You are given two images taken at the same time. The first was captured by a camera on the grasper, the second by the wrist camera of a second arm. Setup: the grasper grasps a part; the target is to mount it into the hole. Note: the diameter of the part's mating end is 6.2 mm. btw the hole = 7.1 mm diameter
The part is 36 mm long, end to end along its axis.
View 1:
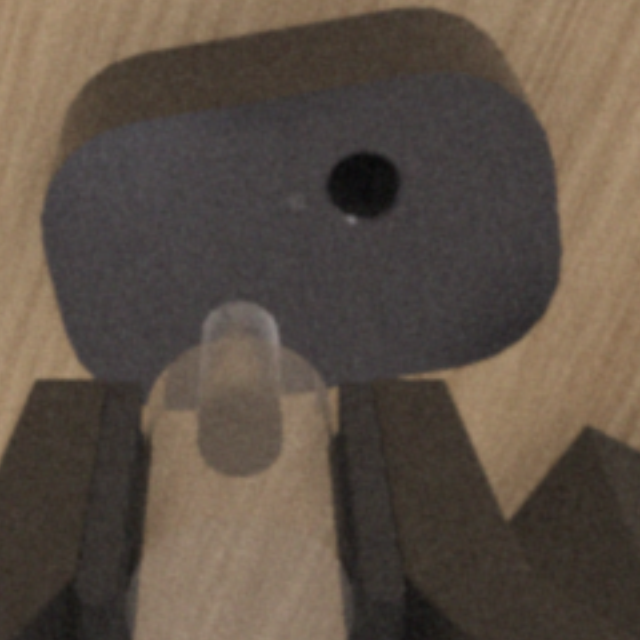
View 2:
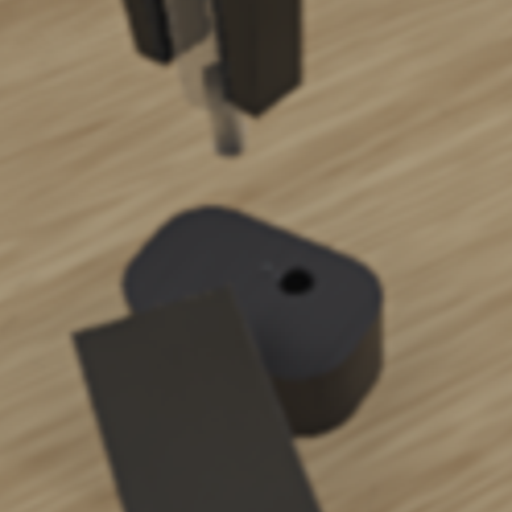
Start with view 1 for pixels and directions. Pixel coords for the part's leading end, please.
[240, 334]
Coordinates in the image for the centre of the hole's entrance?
[364, 187]
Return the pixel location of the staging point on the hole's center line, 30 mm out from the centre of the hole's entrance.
[398, 340]
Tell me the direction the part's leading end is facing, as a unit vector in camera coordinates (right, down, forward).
[0.00, -0.43, 0.91]
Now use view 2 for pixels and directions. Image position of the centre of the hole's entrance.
[296, 280]
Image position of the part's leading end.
[230, 147]
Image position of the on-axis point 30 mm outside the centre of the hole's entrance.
[282, 168]
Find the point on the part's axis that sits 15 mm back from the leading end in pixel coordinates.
[220, 79]
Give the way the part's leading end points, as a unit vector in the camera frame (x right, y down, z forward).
[0.03, 0.56, 0.83]
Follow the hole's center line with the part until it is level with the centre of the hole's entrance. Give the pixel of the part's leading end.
[247, 252]
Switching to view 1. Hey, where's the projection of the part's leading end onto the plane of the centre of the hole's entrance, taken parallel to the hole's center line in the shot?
[235, 192]
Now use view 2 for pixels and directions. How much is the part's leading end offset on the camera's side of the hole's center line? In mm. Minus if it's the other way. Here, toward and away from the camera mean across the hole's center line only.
-9.2
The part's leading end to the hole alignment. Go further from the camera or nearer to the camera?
nearer
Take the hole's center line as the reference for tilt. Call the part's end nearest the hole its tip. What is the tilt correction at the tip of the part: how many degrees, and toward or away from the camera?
2° away from the camera
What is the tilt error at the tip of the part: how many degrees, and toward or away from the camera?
2° toward the camera
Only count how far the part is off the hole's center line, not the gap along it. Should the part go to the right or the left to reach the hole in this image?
The right
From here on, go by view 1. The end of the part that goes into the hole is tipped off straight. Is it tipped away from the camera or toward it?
away
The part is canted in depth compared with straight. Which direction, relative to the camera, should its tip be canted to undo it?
Toward the camera
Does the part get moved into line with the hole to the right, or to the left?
right
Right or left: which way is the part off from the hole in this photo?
It's off to the left.
